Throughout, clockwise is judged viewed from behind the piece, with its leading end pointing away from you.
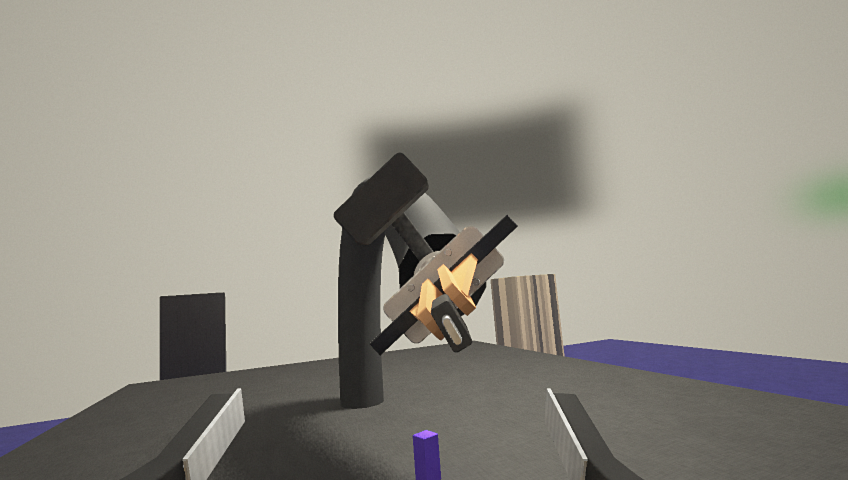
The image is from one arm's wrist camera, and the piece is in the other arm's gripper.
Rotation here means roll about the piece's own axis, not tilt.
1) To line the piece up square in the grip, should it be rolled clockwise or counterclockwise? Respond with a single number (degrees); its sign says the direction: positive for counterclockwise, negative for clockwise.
-12
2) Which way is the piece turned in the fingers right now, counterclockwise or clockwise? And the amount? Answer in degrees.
counterclockwise, 12°
